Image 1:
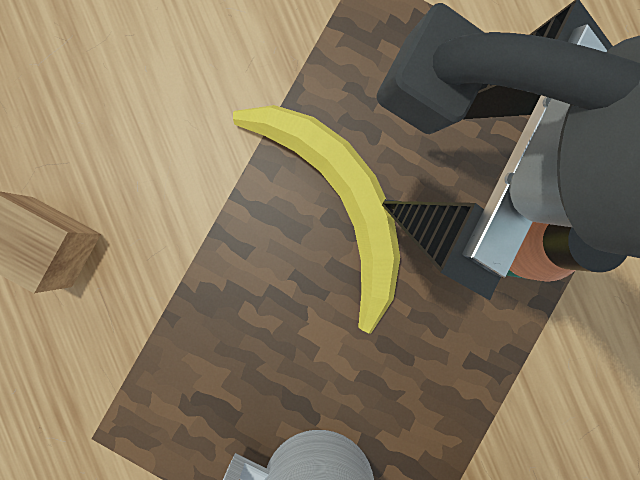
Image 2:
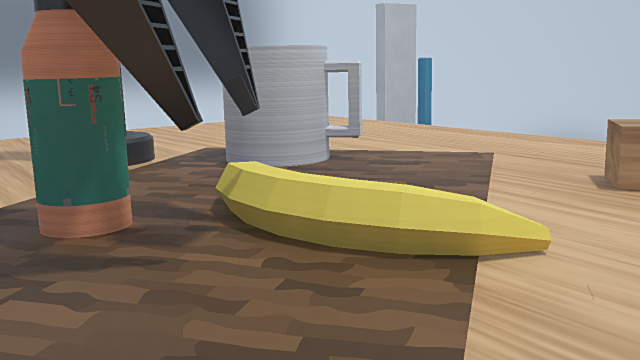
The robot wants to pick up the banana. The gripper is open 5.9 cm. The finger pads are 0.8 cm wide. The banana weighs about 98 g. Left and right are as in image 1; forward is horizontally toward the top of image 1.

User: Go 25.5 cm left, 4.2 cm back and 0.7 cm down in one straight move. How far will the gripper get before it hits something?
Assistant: All the way
